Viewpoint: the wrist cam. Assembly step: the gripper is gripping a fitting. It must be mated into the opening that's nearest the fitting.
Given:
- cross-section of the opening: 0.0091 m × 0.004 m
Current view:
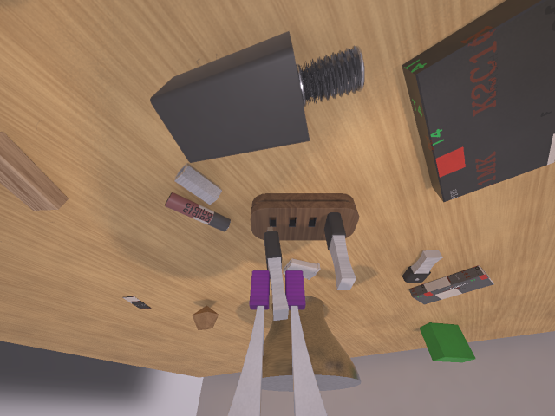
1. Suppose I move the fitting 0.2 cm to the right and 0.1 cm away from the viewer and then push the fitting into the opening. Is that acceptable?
Not yet. Tilt the fitting's rear end 7° to the left, pivoting on its tip. Then make that move, and slide it straight in.
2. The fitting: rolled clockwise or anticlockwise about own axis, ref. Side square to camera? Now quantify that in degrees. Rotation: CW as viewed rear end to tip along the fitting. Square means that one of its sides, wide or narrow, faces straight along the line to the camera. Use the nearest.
Hard to tell from this view: probably between 16° clockwise and 13° anticlockwise. I'd look again from closer, or from another side.
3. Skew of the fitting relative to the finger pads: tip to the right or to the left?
Left
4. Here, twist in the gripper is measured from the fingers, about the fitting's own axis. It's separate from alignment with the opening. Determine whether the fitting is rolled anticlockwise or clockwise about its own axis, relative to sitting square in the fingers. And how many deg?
Hard to tell from this view: somewhere between 22° clockwise and 7° anticlockwise. I'd look again from closer, or from another side.
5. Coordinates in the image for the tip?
(270, 230)
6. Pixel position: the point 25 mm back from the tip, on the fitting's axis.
(274, 265)
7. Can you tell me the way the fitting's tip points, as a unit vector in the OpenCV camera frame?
[-0.12, -0.71, 0.69]
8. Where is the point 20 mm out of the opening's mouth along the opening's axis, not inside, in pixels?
(272, 247)
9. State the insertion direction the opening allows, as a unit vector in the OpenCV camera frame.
[0.00, -0.71, 0.70]
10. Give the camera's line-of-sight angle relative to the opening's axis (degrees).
49
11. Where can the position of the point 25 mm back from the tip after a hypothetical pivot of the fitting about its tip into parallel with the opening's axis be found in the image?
(269, 265)
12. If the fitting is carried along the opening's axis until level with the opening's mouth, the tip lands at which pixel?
(270, 221)
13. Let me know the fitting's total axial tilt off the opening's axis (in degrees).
7
